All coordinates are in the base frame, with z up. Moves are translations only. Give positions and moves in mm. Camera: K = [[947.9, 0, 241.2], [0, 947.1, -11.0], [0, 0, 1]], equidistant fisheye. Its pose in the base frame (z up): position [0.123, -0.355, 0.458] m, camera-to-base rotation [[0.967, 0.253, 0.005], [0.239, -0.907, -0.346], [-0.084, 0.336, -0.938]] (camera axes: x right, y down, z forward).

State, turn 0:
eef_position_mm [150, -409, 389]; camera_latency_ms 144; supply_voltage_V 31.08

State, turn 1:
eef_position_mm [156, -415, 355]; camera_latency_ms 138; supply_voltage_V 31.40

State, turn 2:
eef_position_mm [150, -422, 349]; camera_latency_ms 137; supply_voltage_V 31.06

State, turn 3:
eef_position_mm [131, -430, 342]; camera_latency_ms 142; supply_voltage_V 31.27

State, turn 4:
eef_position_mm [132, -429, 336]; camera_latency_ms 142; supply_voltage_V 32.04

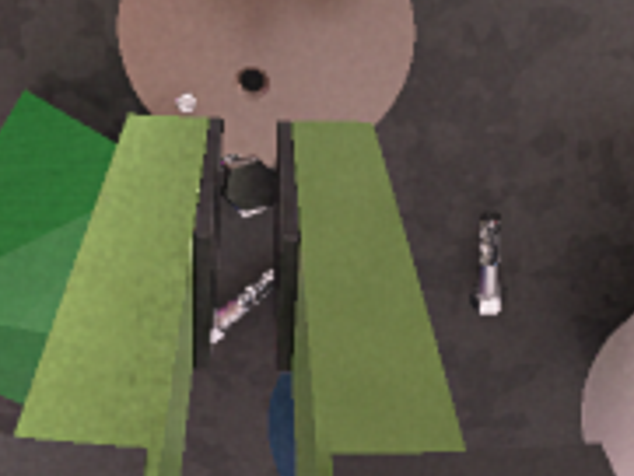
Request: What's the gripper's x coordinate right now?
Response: 132
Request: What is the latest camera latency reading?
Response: 142 ms
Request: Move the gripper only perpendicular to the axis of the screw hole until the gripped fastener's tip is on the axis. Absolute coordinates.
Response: [132, -426, 336]
